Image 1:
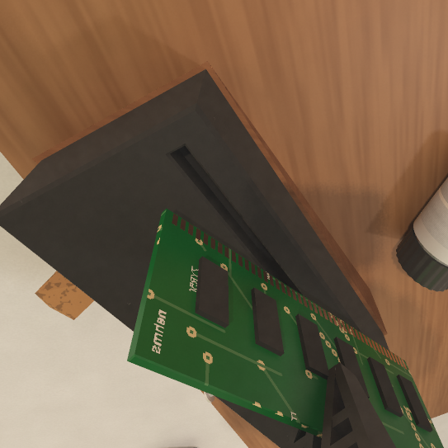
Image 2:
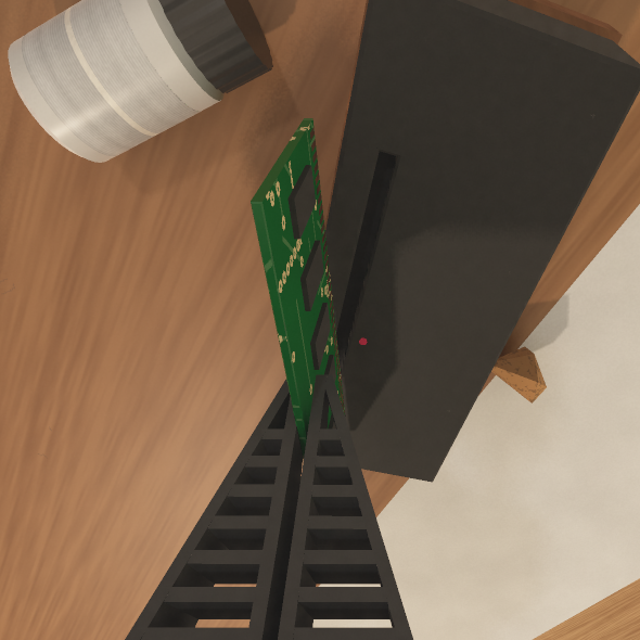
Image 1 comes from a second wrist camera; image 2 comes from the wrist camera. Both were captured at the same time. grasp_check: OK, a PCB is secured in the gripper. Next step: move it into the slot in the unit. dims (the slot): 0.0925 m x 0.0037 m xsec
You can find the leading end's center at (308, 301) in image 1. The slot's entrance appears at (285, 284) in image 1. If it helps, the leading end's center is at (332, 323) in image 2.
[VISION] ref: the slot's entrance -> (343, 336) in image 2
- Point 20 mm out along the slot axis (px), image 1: (293, 348)
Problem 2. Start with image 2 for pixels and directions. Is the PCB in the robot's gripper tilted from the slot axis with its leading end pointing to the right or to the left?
Right
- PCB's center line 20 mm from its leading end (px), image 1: (324, 367)
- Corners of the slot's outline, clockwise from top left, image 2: (378, 153), (397, 159), (321, 449), (309, 447)
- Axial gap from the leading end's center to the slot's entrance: 0.36 cm
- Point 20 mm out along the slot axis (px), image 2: (333, 390)
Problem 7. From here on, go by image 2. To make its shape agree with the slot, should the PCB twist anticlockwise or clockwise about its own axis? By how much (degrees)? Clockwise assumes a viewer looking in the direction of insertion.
Clockwise, 16°
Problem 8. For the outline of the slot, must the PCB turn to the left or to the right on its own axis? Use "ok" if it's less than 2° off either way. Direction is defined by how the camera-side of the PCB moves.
Right
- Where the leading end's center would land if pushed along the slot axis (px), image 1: (306, 291)
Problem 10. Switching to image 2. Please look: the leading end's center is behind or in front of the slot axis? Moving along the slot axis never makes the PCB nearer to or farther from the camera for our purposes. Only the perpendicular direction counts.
In front
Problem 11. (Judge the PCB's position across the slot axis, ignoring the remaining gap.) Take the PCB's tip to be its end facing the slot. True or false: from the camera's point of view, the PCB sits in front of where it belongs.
True
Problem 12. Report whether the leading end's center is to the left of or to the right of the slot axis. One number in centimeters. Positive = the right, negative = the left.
-0.32
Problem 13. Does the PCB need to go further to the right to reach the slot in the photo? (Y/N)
Y
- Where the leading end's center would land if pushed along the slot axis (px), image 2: (333, 314)
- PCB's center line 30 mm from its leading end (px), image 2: (308, 411)
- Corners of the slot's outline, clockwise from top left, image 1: (170, 156), (185, 147), (358, 366), (348, 371)
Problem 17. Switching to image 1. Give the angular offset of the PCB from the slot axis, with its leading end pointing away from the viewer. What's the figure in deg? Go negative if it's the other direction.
1
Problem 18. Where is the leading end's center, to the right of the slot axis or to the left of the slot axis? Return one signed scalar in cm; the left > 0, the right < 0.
-0.53
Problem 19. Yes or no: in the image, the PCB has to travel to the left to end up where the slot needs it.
Yes
